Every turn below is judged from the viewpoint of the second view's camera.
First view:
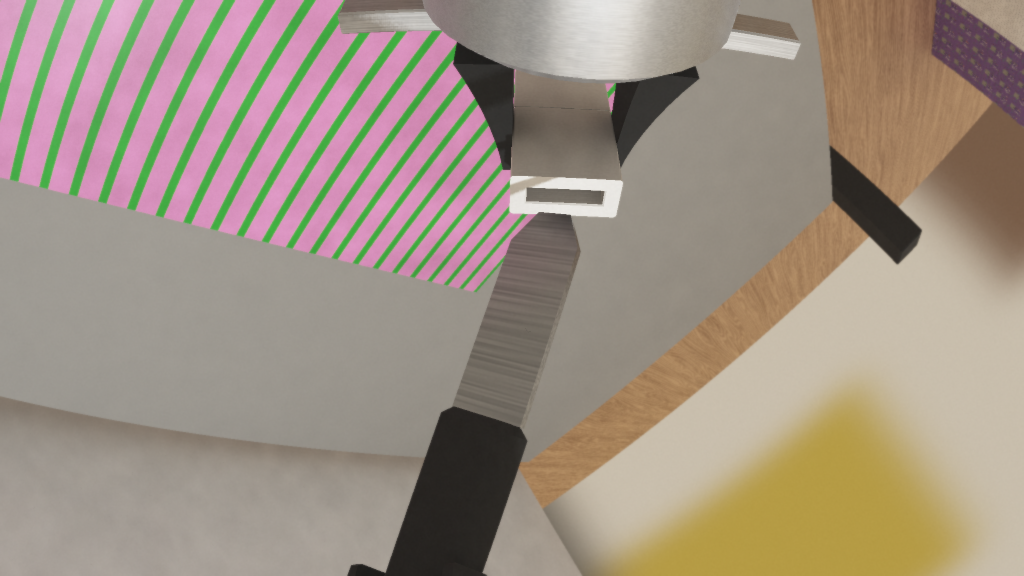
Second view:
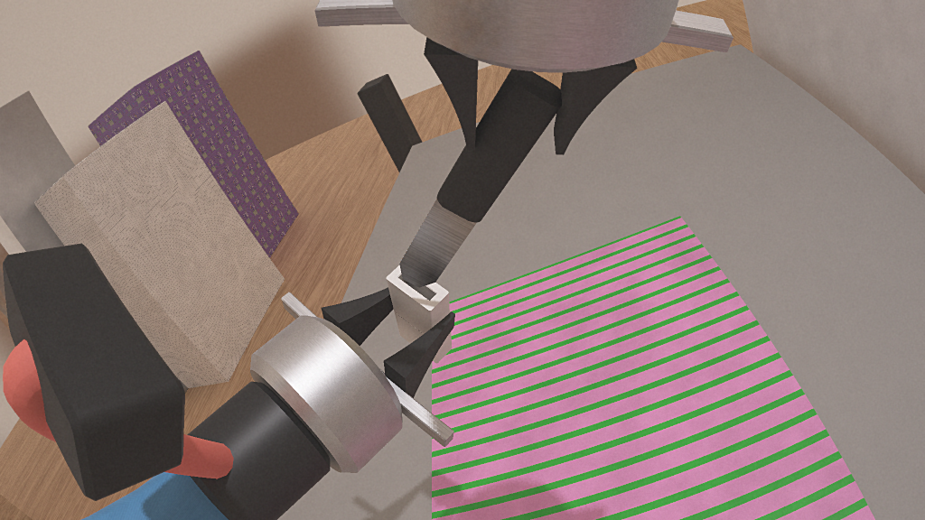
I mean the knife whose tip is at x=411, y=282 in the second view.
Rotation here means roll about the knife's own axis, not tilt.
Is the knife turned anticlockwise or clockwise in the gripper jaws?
Clockwise
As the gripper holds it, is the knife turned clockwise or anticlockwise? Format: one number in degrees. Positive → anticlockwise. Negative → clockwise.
-12
